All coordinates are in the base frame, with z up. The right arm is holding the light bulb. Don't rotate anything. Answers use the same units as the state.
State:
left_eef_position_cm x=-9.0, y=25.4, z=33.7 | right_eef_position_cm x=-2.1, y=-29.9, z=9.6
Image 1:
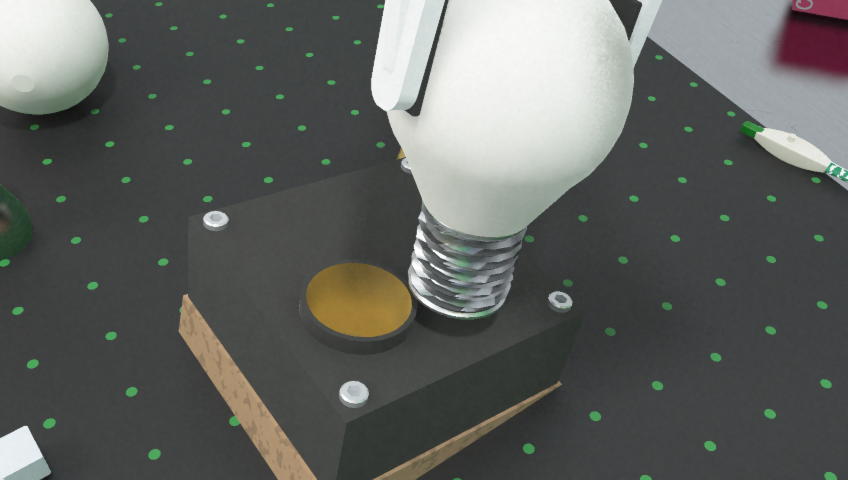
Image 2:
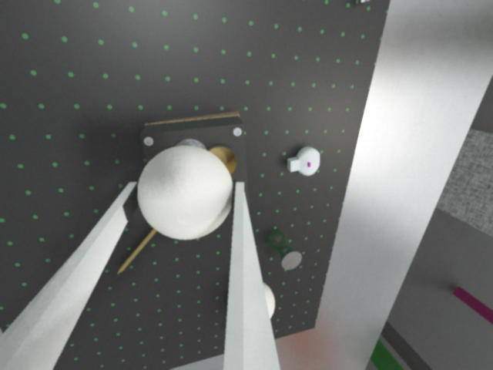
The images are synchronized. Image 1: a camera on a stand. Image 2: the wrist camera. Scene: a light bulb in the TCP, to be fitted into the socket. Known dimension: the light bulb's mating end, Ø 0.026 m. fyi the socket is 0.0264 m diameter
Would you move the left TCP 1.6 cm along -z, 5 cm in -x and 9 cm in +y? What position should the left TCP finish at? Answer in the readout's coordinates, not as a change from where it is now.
x=-14.0, y=34.4, z=32.1
